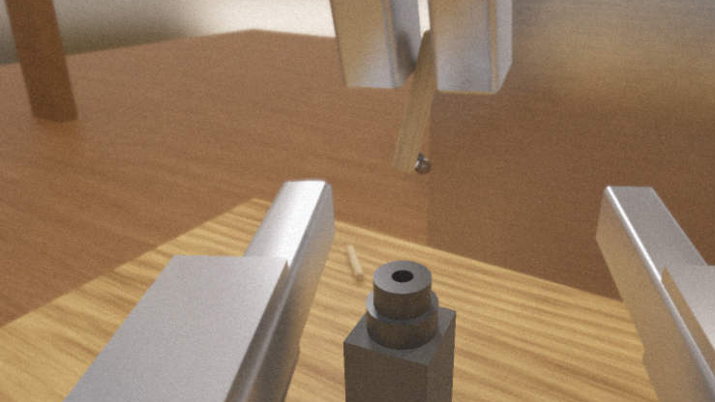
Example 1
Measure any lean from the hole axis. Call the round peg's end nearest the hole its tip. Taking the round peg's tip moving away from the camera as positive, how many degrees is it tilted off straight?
4.4°
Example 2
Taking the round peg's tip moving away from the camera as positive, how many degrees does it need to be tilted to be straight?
-4.4°
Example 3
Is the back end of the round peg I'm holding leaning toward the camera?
Yes.
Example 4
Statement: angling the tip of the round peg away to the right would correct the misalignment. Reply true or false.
true
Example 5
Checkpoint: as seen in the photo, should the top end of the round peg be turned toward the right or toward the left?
left
